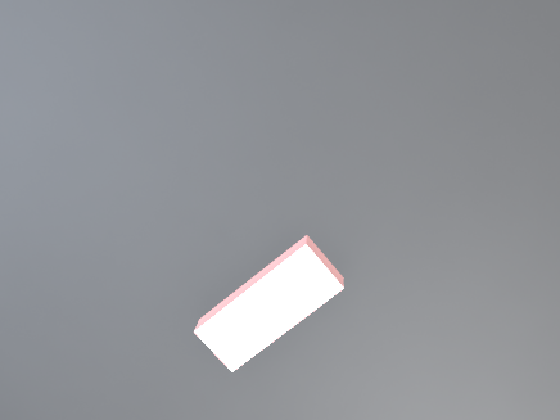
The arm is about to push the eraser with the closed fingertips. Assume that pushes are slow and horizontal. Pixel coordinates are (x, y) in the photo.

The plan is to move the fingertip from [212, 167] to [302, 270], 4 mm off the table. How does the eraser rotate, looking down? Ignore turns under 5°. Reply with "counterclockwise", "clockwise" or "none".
clockwise
